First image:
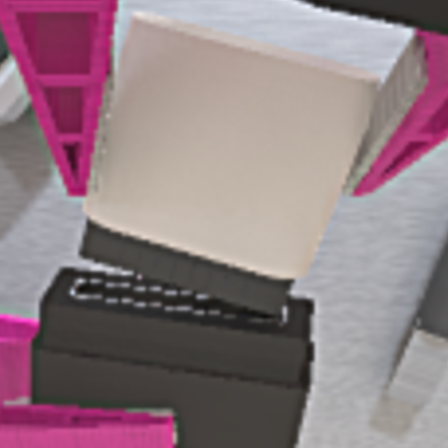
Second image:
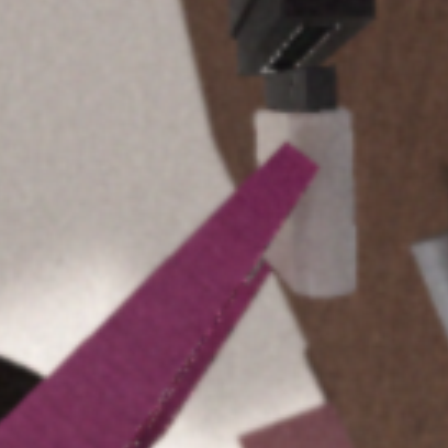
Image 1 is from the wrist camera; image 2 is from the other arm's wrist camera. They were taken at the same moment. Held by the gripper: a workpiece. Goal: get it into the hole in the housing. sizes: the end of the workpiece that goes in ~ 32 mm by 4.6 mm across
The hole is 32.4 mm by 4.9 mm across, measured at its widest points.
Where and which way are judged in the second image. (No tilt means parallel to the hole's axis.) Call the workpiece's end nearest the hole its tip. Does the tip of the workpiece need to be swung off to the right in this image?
Yes.
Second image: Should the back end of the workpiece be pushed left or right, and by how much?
Left, 2°
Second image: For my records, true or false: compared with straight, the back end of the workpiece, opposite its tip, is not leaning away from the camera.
False
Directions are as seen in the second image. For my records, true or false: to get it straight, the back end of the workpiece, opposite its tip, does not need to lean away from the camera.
True
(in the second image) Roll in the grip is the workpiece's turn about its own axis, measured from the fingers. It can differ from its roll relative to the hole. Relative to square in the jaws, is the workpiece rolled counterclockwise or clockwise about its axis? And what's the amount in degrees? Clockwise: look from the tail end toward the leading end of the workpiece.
Clockwise, 17 deg
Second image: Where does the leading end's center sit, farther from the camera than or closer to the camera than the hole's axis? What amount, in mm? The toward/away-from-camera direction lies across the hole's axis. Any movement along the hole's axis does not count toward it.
0 mm
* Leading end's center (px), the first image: (179, 282)
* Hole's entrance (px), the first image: (177, 300)
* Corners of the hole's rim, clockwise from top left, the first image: (80, 280), (283, 307), (281, 322), (73, 294)
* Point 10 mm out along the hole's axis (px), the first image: (184, 240)
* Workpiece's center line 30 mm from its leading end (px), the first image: (244, 80)
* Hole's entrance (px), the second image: (295, 51)
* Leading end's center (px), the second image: (295, 69)
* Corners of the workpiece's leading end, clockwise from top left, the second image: (264, 73), (305, 67), (336, 64), (288, 71)
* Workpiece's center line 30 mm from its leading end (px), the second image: (303, 245)
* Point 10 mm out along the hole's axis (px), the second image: (296, 110)
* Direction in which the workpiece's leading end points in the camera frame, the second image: [-0.08, -0.99, -0.15]
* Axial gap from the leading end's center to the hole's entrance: 3 mm
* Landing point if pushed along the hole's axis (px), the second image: (295, 51)
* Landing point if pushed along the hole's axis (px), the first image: (176, 300)
